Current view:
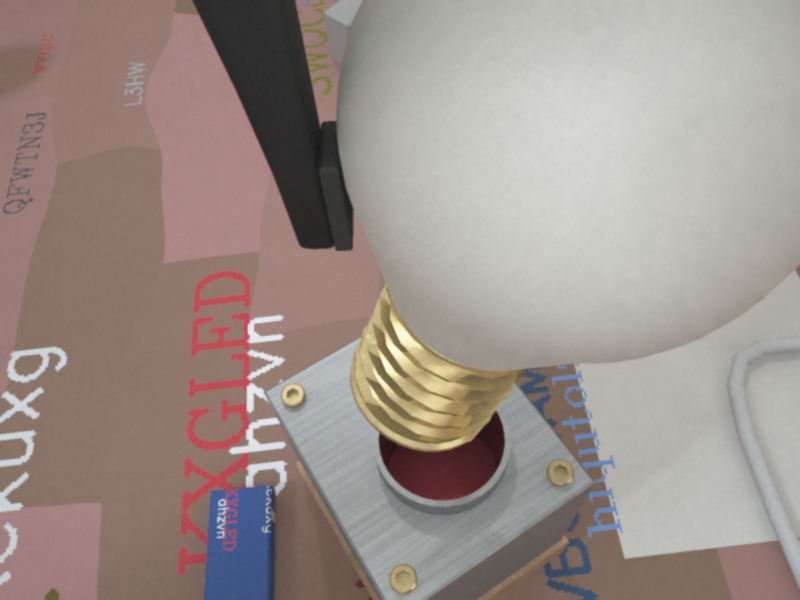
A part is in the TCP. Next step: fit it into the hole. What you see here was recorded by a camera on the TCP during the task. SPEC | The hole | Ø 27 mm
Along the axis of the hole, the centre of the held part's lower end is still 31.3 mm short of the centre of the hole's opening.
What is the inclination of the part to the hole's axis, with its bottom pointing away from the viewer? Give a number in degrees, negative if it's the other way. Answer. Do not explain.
-8
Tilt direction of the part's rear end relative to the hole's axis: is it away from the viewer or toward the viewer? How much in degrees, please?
Away, 8°
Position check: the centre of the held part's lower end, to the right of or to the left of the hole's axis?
Left
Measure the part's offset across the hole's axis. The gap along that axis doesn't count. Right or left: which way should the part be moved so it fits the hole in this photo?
right
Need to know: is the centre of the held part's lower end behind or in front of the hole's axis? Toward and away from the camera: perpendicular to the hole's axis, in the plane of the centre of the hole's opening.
In front
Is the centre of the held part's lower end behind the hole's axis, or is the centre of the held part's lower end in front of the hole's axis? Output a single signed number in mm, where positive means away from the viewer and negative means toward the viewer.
-2.4
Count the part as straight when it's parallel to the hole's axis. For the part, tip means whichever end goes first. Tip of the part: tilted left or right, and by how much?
Left by 20°
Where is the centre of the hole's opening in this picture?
(441,437)
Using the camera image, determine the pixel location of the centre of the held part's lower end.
(418,387)
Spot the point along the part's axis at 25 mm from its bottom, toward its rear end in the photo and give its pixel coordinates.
(471,300)
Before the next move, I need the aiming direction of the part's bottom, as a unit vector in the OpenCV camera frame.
[-0.29, 0.61, 0.74]
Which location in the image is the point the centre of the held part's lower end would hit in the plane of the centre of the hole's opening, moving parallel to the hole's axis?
(423,449)
